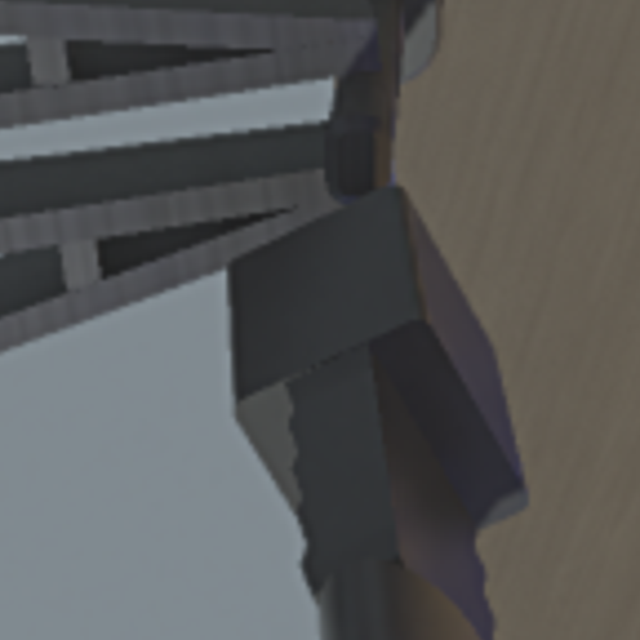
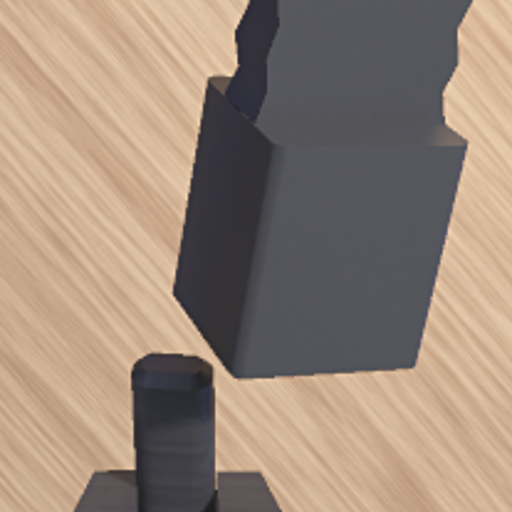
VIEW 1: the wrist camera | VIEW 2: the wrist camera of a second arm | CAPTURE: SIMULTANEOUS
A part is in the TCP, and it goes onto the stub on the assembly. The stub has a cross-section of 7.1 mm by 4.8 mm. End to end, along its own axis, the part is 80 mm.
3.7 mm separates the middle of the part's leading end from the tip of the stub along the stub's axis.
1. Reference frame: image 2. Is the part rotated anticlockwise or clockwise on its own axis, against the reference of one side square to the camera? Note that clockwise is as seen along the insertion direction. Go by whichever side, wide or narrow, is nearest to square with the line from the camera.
Anticlockwise

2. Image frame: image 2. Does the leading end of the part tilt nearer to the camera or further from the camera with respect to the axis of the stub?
Nearer

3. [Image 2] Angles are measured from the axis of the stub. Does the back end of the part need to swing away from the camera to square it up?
No

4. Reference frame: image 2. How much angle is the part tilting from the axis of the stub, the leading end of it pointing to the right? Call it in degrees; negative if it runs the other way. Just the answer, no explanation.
-9

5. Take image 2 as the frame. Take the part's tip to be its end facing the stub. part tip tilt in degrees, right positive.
-9

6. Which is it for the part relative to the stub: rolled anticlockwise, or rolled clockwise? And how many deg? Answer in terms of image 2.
27° anticlockwise

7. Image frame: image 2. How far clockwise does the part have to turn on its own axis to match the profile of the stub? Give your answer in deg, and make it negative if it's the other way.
27
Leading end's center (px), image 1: (361, 310)
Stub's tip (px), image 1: (357, 164)
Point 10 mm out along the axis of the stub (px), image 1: (350, 206)
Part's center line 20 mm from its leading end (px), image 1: (382, 457)
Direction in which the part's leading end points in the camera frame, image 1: [-0.04, -0.44, 0.90]
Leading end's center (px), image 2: (290, 330)
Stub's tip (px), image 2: (172, 363)
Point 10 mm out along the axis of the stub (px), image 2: (169, 263)
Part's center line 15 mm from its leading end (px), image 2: (323, 167)
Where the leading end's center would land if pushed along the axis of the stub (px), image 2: (289, 367)
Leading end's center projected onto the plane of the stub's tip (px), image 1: (363, 292)
